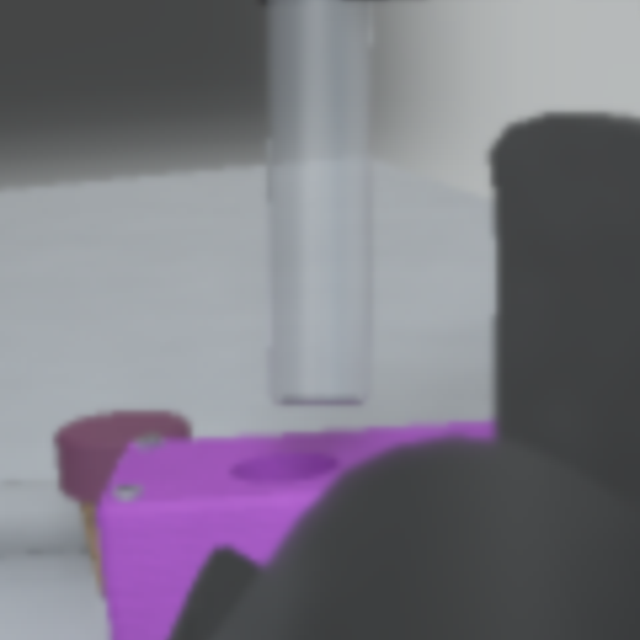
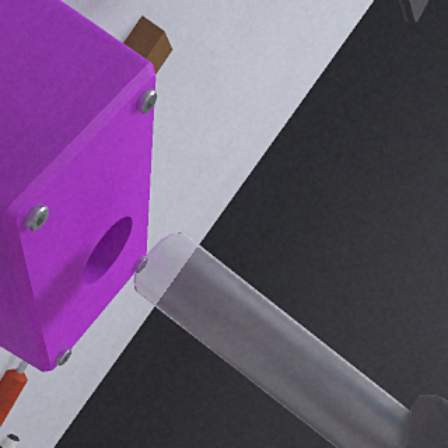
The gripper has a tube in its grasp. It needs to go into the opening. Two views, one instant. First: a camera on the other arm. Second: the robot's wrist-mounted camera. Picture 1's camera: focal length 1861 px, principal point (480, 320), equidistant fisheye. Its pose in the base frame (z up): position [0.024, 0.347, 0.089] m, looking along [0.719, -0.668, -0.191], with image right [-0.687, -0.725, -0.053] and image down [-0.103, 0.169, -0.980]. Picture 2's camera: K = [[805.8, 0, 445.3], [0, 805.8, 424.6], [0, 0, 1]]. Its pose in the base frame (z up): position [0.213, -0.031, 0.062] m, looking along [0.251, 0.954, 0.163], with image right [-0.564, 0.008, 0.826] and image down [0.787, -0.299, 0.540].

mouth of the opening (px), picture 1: (284, 467)
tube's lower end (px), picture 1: (319, 401)
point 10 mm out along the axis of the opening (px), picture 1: (280, 411)
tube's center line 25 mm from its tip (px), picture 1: (319, 254)
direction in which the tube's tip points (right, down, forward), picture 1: [0.00, 1.00, 0.06]
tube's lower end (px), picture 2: (157, 260)
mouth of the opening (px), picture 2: (108, 251)
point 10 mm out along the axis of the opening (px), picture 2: (145, 275)
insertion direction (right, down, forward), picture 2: [-0.83, -0.54, -0.16]
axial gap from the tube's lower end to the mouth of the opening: 11.7 mm
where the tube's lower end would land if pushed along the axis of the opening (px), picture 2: (112, 231)
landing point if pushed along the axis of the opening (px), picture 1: (324, 467)
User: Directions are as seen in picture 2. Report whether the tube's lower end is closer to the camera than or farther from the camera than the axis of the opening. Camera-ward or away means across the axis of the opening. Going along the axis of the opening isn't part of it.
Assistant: closer
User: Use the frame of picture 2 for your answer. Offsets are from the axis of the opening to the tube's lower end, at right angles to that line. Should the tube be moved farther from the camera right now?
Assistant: Yes
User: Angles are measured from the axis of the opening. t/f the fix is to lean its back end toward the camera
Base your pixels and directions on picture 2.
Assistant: false
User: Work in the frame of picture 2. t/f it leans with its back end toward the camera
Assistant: true
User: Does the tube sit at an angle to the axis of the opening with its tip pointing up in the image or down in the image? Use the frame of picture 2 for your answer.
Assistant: up
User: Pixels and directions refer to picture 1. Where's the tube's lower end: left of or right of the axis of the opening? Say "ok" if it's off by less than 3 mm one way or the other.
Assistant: right
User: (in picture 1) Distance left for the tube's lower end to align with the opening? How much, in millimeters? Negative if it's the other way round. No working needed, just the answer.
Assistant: 6.8
